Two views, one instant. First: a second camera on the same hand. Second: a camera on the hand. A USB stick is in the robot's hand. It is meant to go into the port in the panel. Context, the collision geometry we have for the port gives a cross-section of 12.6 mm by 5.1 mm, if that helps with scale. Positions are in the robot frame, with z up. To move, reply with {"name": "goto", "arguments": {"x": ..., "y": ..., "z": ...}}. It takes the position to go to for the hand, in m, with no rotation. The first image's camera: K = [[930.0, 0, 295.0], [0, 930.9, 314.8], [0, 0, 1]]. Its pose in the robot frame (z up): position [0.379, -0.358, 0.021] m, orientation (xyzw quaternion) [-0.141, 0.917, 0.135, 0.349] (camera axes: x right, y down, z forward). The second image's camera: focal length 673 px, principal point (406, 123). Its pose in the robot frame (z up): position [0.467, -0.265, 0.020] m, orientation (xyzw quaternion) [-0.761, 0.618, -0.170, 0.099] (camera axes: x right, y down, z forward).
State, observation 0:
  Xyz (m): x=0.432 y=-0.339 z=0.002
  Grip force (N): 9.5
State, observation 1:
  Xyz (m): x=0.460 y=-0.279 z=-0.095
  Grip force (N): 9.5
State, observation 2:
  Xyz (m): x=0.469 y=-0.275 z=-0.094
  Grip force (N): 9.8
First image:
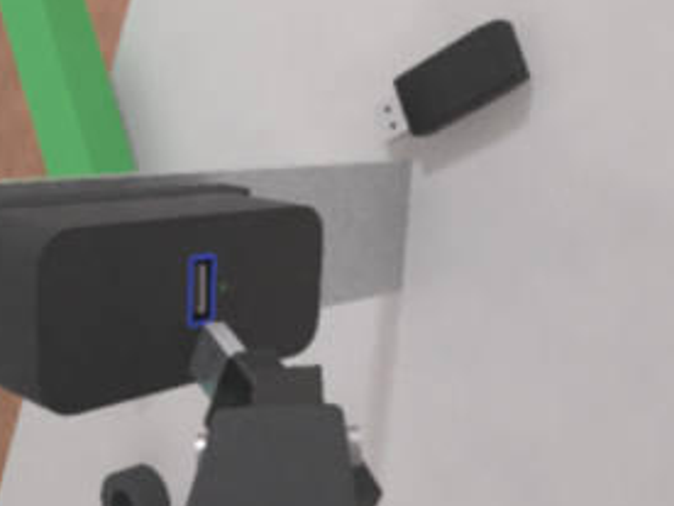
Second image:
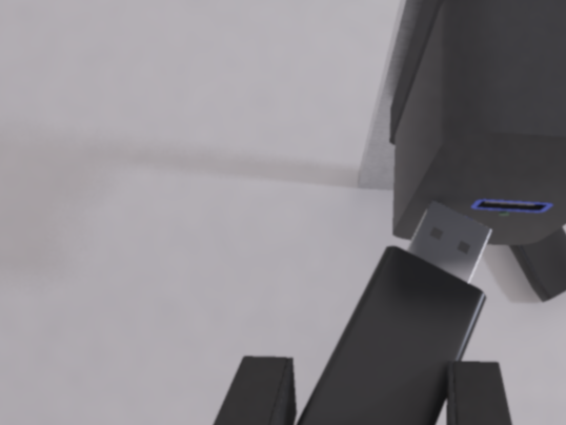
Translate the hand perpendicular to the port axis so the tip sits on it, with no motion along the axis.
{"name": "goto", "arguments": {"x": 0.471, "y": -0.285, "z": -0.096}}
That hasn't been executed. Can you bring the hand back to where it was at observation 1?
{"name": "goto", "arguments": {"x": 0.460, "y": -0.279, "z": -0.095}}
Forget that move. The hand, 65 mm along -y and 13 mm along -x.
{"name": "goto", "arguments": {"x": 0.456, "y": -0.340, "z": -0.094}}
